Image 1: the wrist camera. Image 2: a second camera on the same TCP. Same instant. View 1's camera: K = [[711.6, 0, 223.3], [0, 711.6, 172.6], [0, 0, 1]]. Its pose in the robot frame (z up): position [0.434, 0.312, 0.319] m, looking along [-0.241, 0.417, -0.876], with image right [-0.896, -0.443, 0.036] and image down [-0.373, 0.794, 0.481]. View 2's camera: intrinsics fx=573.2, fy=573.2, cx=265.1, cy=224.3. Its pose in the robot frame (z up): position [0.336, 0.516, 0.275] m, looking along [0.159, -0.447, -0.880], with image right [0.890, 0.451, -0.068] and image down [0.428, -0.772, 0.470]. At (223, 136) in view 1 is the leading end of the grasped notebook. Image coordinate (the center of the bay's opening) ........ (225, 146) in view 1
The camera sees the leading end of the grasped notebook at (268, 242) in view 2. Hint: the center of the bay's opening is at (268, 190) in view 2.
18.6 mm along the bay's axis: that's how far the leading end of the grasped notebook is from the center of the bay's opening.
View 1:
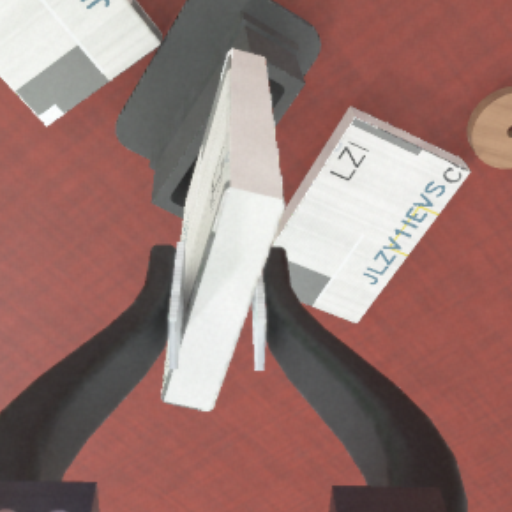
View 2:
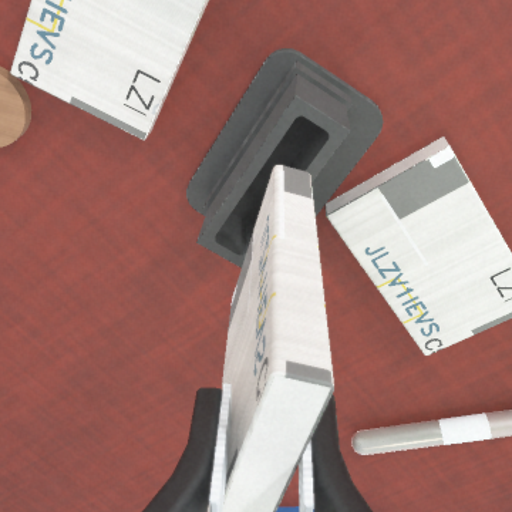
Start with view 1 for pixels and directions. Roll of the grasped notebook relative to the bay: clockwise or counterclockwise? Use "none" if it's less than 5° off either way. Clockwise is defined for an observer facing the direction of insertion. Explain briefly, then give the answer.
Across its tip, its midline runs from (206, 131) to (241, 140)
Matched to the bay, that would run from (208, 127) to (238, 144)
So it's rolled about 16° counterclockwise
Final answer: Counterclockwise

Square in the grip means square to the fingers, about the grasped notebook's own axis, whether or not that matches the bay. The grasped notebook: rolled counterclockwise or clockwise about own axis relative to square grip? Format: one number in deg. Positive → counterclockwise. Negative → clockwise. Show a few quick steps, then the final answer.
Across its tip, its midline runs from (206, 131) to (241, 140)
Square in the fingers, that would run from (205, 135) to (241, 136)
So it's rolled about 14° clockwise
Final answer: -14

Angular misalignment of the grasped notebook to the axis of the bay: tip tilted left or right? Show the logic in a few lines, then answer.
Tip at (223, 136)
50 mm back along its center line: (221, 201)
If it were straight, that would be at (229, 206)
The difference has a component of 7.5 px left
At about 3.24 px/mm, that's 7.5 / 3.24 = 2.3 mm
Its tail end leans asin(2.3 / 50) = 3° that way, so its tip points right
Final answer: Right

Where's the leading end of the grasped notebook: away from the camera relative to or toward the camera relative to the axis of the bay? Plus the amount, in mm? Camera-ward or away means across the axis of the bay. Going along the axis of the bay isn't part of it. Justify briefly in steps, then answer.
View 1: tip at (223, 136), bay at (225, 146)
View 2: tip at (268, 242), bay at (268, 190)
Let g be the gap along the axis, d the offset away from view 1's camera, and s the offset to the right in view 1
s ≈ -0.3 mm
In view 1 it looks -3.9 mm out along the axis: 0.45 g + 0.89 d = -3.9
In view 2 it looks 19.9 mm out along the axis: 0.42 g - 0.89 d + 0.18 s = 19.9
Solving: g = 18.5 mm, d = -13.7 mm
Final answer: Toward, 13.7 mm

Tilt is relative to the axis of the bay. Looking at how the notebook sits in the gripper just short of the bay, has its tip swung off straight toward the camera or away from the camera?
Its tip has swung 2° away from the camera.

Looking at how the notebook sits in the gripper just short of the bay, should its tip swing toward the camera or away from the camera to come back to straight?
Its tip should swing 2° toward the camera.

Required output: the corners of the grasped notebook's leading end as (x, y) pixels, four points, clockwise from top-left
(230, 48), (266, 58), (218, 214), (185, 206)

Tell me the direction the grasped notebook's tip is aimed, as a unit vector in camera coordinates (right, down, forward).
[0.01, -0.45, 0.89]

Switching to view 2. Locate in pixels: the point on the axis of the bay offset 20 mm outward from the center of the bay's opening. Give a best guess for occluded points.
(265, 212)

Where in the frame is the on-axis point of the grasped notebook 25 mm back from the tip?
(267, 279)

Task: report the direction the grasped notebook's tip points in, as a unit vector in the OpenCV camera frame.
[0.02, -0.50, 0.86]

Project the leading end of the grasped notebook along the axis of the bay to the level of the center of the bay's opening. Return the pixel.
(271, 220)

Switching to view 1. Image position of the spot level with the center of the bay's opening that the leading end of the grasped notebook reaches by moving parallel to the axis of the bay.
(222, 115)
